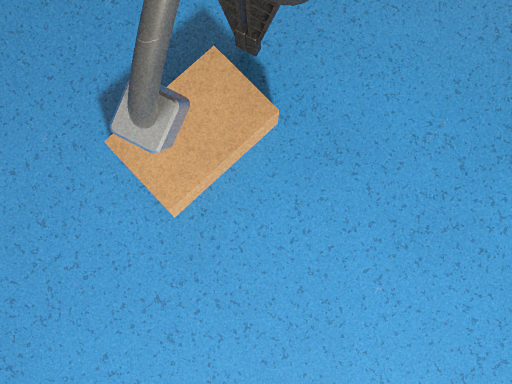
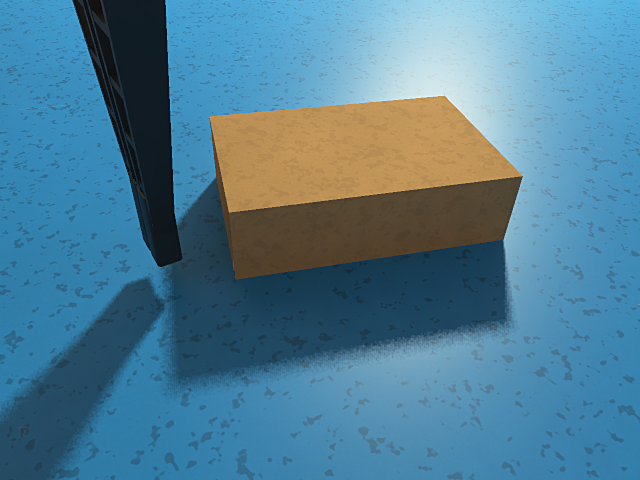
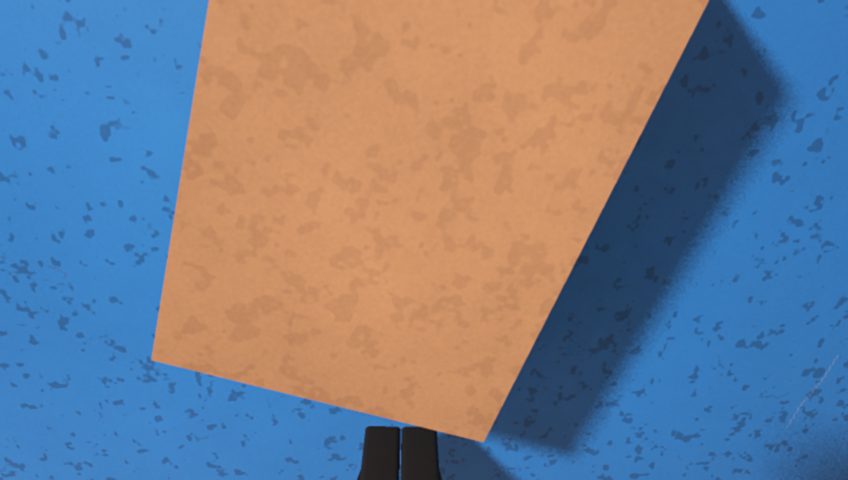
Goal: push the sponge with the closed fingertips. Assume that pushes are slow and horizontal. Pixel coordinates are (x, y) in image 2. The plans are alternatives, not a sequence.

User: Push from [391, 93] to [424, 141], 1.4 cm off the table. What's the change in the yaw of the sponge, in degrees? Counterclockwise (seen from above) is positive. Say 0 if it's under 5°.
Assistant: -17

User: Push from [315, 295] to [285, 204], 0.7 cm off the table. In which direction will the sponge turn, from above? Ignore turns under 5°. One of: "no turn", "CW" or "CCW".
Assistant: CW

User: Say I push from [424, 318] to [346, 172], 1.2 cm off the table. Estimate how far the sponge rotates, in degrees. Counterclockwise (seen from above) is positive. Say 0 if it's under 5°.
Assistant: 0

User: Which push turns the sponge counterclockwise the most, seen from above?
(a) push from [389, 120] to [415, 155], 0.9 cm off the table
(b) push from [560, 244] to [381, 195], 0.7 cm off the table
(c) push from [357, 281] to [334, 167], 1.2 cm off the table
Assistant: (b)

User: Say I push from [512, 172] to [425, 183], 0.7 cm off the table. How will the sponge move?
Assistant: It slides along with almost no turn.
